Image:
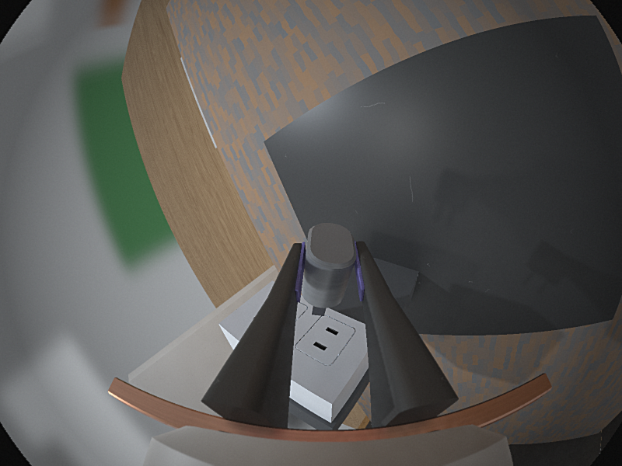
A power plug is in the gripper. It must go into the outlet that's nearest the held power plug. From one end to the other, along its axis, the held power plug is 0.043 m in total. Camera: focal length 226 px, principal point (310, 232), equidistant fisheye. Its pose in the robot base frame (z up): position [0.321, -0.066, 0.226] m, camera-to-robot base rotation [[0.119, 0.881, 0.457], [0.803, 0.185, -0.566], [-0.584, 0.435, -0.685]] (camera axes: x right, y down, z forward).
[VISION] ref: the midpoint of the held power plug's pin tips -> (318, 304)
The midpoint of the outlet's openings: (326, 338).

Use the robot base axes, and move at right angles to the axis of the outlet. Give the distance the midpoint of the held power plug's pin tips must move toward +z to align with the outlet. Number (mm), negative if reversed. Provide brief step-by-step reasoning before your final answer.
Move to the right ≈ 3.5 mm, along [0.06, 0.81, -0.59]
Move away from the viewer ≈ -5.9 mm, along [-0.04, -0.58, -0.81]
z: 3.5 × -0.59 + -5.9 × -0.81 = 2.7 mm
=> 2.7

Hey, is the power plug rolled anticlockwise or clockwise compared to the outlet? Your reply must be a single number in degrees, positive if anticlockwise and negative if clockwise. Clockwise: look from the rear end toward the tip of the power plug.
33

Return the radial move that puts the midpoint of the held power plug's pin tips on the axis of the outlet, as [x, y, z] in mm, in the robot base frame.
[0.4, 6.3, 2.8]

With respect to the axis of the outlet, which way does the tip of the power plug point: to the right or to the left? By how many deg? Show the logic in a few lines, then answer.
Tip at (318, 304)
30 mm back along its center line: (327, 264)
If it were straight, that would be at (315, 259)
The difference has a component of 11.5 px to the right
At about 2.29 px/mm, that's 11.5 / 2.29 = 5.0 mm
Its rear end leans asin(5.0 / 30) = 10° that way, so its tip points to the left
=> left, 10 degrees

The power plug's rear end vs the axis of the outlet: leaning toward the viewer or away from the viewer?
toward

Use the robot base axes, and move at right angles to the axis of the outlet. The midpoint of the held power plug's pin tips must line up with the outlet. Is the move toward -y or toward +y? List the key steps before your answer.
Move to the right ≈ 3.5 mm, along [0.06, 0.81, -0.59]
Move away from the viewer ≈ -5.9 mm, along [-0.04, -0.58, -0.81]
y: 3.5 × 0.81 + -5.9 × -0.58 = 6.3 mm
=> +y

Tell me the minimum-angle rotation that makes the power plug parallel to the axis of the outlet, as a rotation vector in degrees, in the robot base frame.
[0, 0, 12]

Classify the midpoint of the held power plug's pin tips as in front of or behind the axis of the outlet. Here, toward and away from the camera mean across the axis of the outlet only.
behind

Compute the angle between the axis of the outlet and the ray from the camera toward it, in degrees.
33 degrees

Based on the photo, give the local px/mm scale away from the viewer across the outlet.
1.4

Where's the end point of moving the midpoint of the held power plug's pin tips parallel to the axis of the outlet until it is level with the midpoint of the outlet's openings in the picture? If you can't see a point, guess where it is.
(319, 330)

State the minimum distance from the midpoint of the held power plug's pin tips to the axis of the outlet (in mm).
6.9 mm
